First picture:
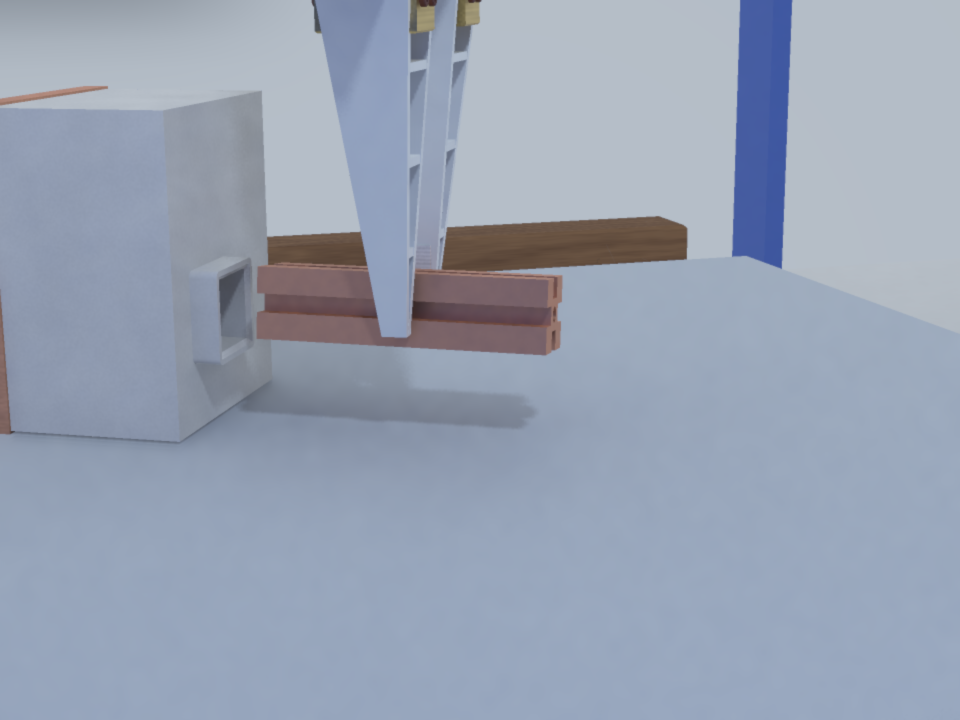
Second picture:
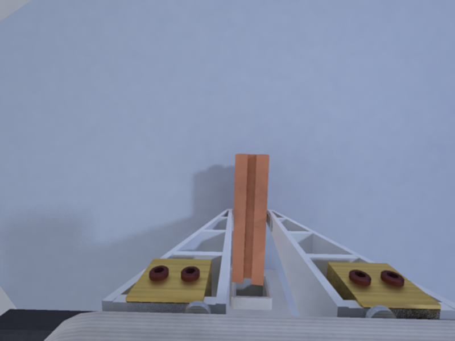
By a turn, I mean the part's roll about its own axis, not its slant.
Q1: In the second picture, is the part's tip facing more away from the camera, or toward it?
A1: Away
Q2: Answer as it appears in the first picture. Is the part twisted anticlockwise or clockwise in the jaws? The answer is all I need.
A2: Clockwise
